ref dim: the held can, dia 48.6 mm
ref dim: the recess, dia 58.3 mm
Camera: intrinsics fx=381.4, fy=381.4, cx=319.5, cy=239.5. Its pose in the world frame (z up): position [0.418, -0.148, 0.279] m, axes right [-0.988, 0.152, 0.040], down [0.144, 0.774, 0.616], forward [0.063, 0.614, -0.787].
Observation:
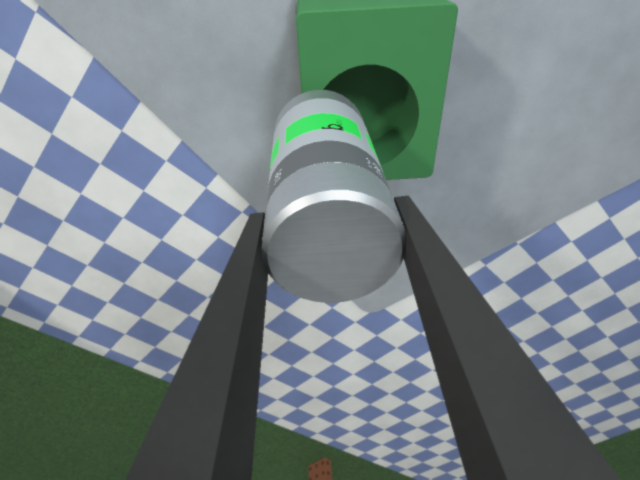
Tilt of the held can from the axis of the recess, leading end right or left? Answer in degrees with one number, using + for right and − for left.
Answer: -1

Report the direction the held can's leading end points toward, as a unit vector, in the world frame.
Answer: [0.01, 0.00, -1.00]

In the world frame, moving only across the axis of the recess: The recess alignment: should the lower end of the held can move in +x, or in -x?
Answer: -x

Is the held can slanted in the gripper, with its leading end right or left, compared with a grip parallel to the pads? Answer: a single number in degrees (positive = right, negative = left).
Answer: -1

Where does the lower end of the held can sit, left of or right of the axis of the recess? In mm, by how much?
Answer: Left, 26 mm

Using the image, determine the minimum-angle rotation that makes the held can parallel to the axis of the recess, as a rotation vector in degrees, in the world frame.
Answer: [0, 1, 0]

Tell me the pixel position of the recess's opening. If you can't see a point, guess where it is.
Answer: [365, 121]

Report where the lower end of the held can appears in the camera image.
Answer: [319, 134]

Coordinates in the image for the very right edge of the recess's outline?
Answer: [418, 107]

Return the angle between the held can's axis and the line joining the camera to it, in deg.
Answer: 23°

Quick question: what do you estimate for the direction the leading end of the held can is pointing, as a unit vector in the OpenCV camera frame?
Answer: [-0.05, -0.61, 0.79]

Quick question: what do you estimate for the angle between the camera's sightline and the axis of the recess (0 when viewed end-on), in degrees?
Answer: 23°

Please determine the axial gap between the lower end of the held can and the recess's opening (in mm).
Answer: 6 mm

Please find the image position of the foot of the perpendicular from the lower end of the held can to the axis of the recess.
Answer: [367, 125]

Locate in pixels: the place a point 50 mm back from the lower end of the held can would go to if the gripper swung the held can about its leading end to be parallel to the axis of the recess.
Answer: [323, 180]

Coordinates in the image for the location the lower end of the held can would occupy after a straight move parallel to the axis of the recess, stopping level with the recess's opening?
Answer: [319, 130]
